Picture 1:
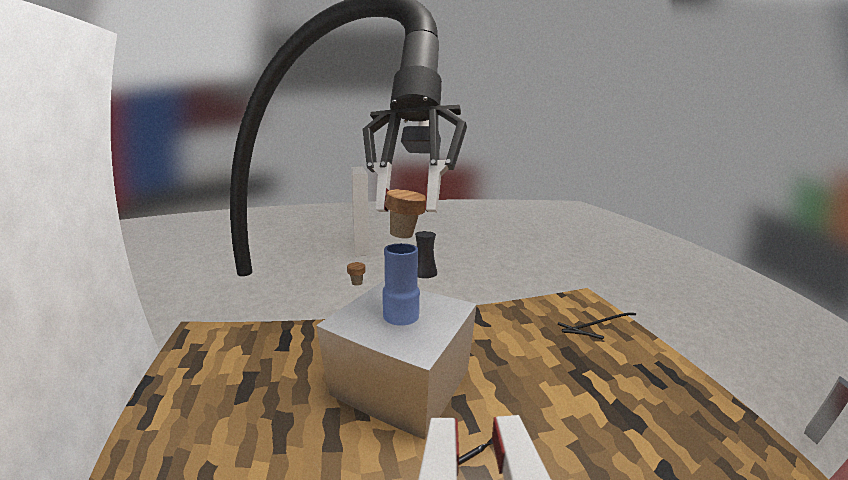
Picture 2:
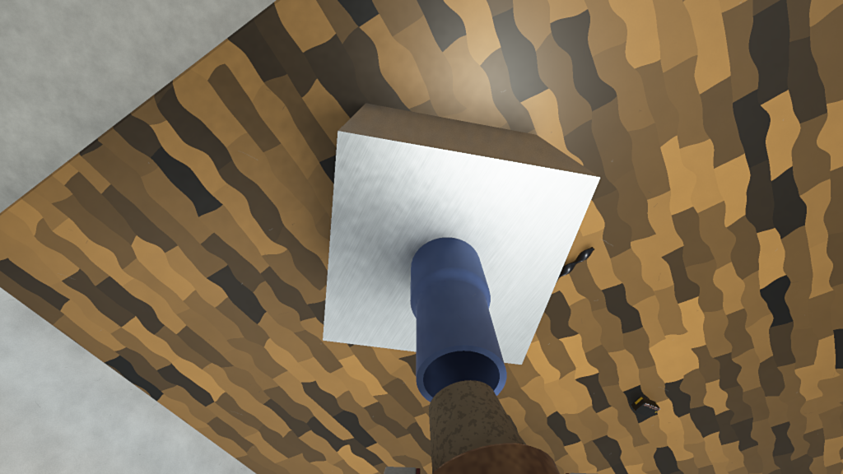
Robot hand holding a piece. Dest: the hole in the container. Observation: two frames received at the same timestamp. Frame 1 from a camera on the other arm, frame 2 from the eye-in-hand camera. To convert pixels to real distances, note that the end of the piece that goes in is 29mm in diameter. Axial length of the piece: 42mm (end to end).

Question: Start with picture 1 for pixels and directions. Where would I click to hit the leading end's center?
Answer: (401, 234)
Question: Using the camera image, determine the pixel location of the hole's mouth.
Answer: (401, 248)
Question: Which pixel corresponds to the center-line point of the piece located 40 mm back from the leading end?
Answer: (406, 196)
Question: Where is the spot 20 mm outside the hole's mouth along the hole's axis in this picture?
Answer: (401, 230)
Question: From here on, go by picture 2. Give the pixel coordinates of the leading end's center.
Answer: (462, 405)
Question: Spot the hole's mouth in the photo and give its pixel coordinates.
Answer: (461, 379)
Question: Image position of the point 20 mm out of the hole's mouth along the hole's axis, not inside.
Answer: (468, 426)
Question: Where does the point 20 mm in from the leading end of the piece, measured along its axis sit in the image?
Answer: (479, 462)
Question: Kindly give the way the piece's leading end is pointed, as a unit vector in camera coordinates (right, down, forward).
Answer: [-0.15, -0.45, 0.88]
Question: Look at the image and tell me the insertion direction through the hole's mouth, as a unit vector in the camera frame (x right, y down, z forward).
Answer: [-0.01, -0.46, 0.89]
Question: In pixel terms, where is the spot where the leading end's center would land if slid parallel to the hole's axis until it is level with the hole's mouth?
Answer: (458, 372)
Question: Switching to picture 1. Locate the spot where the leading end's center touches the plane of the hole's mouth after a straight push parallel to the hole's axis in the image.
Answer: (401, 247)
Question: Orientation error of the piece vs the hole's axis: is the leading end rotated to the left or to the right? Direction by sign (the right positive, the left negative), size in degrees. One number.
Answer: -8
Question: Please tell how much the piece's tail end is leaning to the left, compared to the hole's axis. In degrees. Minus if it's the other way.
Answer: -8
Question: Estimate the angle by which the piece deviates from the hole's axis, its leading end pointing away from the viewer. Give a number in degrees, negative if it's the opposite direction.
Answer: 3
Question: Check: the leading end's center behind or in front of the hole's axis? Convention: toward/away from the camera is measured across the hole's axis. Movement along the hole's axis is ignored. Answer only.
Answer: Behind
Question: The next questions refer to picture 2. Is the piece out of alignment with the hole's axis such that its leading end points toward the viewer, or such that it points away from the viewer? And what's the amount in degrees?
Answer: Toward, 1°
